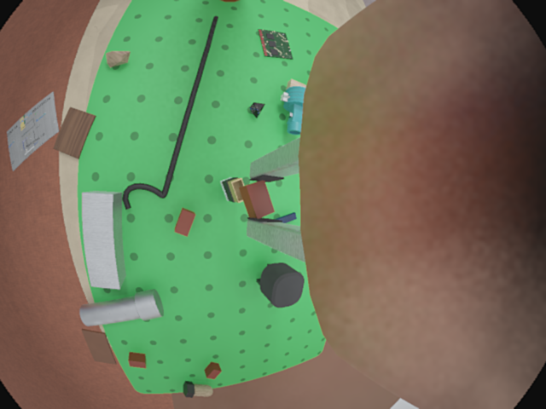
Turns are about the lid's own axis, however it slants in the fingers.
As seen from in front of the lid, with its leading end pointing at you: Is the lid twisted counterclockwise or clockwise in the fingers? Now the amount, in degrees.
23° clockwise
